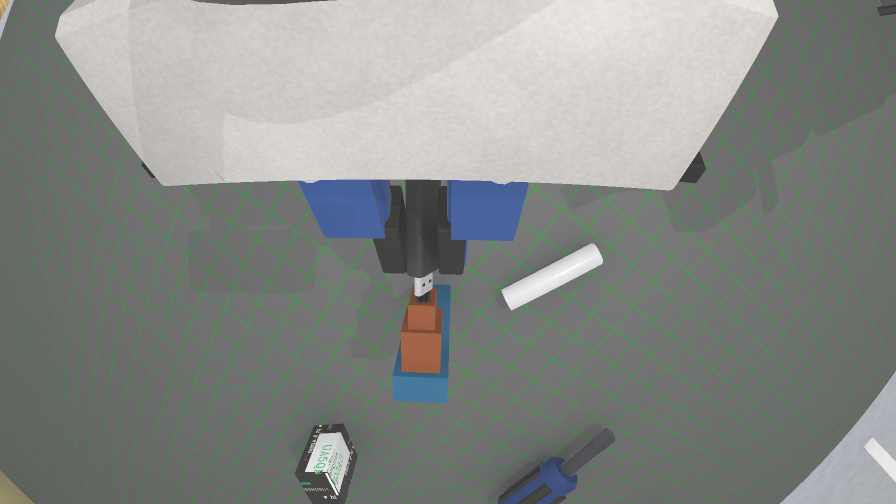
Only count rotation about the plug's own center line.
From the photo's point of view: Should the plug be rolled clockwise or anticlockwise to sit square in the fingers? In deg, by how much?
28.8° anticlockwise
